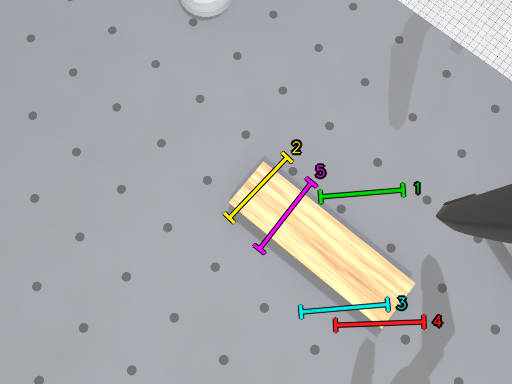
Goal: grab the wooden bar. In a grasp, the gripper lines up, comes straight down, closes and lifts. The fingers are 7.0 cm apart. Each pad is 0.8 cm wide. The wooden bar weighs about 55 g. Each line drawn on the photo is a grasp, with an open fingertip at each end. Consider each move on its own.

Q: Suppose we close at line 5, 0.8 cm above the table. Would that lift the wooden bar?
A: Yes.

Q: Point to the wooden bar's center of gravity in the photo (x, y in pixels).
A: (319, 242)

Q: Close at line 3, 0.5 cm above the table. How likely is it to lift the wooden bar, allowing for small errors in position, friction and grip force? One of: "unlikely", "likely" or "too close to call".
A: unlikely

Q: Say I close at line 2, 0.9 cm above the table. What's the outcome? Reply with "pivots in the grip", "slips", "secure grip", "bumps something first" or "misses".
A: secure grip
